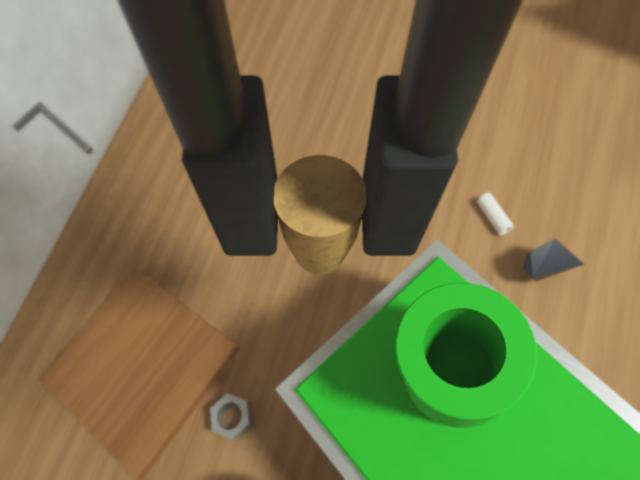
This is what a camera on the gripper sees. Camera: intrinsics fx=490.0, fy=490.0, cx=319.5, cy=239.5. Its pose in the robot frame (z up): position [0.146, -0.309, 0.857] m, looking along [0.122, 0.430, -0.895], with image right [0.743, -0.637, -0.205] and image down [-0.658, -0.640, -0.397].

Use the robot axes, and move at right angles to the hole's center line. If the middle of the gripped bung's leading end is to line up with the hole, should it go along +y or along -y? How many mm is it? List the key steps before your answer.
Move right ≈ 26.3 mm, along [0.87, -0.49, 0.00]
Move to the far side ≈ -29.6 mm, along [0.49, 0.87, 0.00]
y: 26.3 × -0.49 + -29.6 × 0.87 = -38.6 mm
So: -y, 38.6 mm
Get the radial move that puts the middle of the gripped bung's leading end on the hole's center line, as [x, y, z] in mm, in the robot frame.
[8.4, -38.7, 0.0]
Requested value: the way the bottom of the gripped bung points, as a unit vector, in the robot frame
[-0.16, 0.13, -0.98]
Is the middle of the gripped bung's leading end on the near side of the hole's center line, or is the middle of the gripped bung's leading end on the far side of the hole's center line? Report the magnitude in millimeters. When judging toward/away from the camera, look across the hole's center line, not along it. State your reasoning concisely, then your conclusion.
Bottom at (319, 249), hole at (464, 346)
Gap along the axis ≈ 5.5 mm
Pushed straight in, it lands at (324, 257)
Its miss has a component of 120.2 px to the far side
Scale that way ≈ 4.05 px/mm
Offset = 120.2 / 4.05 = 29.7 mm
So: far side, 29.7 mm
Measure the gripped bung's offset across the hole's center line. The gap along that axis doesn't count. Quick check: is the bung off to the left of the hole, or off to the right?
It's off to the left.
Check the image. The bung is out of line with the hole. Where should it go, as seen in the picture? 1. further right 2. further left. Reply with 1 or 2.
1
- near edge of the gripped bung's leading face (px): (325, 273)
